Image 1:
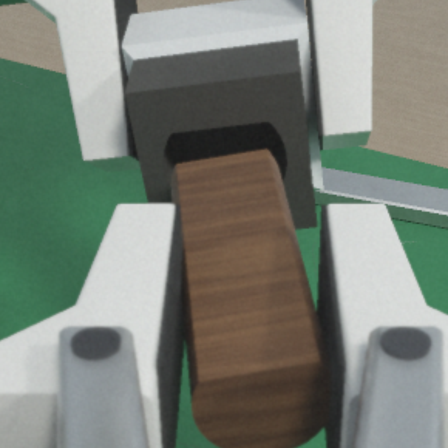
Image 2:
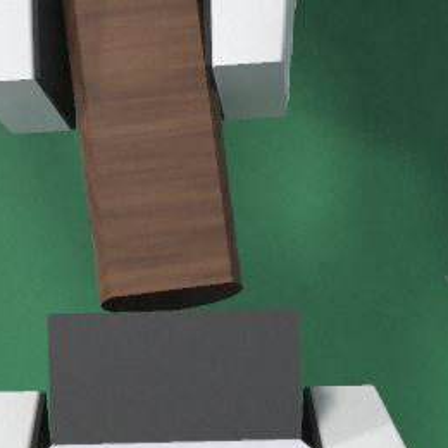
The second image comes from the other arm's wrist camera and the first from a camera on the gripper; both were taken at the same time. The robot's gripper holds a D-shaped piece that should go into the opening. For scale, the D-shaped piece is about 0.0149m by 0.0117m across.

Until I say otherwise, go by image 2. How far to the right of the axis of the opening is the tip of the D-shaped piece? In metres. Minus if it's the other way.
0.0000
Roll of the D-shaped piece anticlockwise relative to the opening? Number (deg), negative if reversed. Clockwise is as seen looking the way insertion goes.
0
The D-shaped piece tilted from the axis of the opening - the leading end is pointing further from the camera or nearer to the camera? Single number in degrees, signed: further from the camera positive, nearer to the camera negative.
-3
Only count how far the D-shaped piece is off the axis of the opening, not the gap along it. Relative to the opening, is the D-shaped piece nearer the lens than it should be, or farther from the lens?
Farther
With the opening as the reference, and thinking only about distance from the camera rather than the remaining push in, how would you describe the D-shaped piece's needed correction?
Closer to the camera
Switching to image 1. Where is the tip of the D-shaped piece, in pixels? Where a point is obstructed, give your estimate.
[226, 184]
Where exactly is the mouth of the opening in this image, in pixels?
[225, 163]
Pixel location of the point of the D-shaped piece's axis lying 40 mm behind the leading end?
[259, 371]
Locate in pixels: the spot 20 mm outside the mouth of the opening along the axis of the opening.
[221, 237]
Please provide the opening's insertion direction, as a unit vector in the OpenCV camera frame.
[0.00, -0.59, 0.81]
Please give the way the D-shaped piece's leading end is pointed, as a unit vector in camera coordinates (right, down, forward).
[-0.10, -0.61, 0.79]
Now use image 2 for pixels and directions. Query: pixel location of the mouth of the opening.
[171, 326]
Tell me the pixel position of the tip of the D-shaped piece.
[171, 297]
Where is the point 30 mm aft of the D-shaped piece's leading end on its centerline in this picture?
[135, 11]
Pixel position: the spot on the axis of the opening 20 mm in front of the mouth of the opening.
[167, 128]
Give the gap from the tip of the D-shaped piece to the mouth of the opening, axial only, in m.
0.0032 m
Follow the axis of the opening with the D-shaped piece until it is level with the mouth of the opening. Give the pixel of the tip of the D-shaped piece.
[172, 328]
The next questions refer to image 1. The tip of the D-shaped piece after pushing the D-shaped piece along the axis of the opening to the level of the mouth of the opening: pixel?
[226, 173]
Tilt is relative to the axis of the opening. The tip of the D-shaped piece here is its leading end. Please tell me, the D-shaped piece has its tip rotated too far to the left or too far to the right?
Too far to the left.
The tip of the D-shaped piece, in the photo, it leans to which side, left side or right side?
left
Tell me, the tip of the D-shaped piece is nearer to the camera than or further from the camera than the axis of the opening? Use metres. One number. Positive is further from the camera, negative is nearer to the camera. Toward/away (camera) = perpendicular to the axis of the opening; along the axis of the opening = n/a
0.0016
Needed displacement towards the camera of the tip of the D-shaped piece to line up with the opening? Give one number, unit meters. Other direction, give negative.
0.0016
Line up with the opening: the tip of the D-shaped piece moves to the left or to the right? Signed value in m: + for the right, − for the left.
-0.0002
